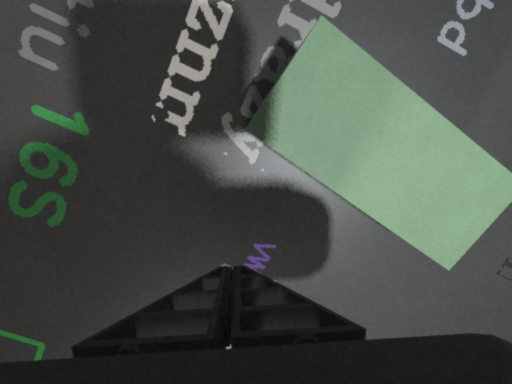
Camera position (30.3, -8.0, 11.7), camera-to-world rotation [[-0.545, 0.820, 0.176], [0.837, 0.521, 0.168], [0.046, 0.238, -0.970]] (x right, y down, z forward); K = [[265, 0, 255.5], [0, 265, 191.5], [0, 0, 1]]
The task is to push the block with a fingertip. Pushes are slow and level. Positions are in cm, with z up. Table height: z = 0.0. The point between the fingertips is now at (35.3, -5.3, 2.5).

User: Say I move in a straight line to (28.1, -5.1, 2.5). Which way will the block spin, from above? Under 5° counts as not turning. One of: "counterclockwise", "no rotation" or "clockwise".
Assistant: clockwise
